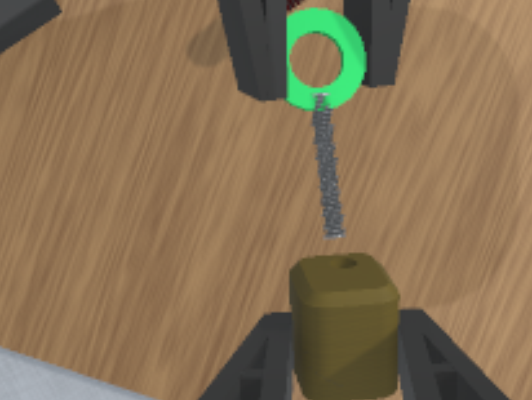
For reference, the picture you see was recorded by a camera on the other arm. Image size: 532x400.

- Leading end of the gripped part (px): (334, 237)
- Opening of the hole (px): (343, 263)
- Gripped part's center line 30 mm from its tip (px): (314, 50)
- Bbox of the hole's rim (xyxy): [329, 258, 357, 268]
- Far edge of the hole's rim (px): (343, 258)
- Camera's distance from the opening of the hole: 17.2 cm
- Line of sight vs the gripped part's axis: 87 deg
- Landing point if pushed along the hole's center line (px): (334, 257)
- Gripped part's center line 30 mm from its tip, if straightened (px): (333, 50)
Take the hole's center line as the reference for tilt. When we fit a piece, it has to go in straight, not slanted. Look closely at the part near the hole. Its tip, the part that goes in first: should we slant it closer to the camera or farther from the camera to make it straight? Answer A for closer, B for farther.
B
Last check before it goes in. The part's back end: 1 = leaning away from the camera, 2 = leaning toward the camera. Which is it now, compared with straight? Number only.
1
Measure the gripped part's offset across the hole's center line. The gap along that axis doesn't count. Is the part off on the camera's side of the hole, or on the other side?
the other side
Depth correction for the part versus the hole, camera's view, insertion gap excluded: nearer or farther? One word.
nearer
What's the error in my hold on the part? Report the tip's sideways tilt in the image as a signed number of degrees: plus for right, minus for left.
6°
